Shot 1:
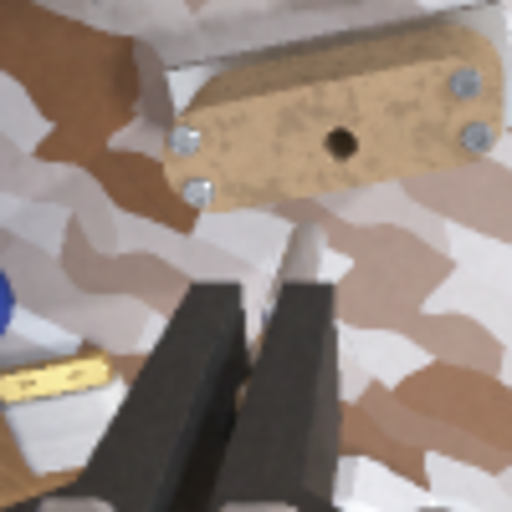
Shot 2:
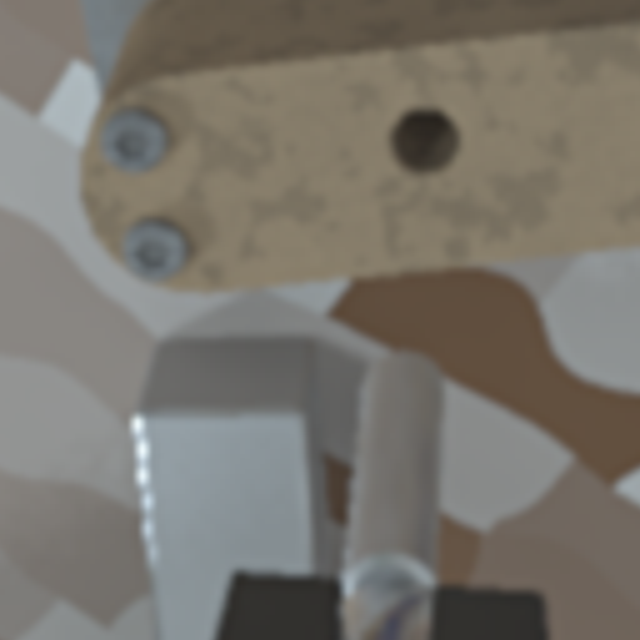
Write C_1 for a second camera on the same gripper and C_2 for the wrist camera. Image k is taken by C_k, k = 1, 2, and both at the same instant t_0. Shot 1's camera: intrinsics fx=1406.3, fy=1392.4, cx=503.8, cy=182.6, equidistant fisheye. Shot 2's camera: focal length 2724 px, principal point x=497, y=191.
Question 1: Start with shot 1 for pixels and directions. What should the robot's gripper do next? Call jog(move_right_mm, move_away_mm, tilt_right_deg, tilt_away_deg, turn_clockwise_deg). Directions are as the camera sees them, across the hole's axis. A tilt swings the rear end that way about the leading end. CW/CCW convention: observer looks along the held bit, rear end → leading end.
jog(0.0, 0.0, 0, -1, 0)
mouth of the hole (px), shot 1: x=339, y=145
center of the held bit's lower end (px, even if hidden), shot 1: x=309, y=237
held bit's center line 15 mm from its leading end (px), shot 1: x=295, y=279
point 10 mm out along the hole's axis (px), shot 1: x=333, y=163
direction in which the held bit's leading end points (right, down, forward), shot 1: [0.00, -0.35, 0.94]
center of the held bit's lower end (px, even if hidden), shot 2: x=404, y=384
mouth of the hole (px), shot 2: x=425, y=141
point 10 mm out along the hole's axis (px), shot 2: x=421, y=188
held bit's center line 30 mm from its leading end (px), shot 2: x=387, y=615
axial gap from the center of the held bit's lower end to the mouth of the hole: 43.9 mm
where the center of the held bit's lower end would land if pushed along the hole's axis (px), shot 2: x=425, y=141
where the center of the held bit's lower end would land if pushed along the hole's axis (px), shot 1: x=340, y=145
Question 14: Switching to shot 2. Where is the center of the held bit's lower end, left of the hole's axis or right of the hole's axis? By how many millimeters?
0.0 mm
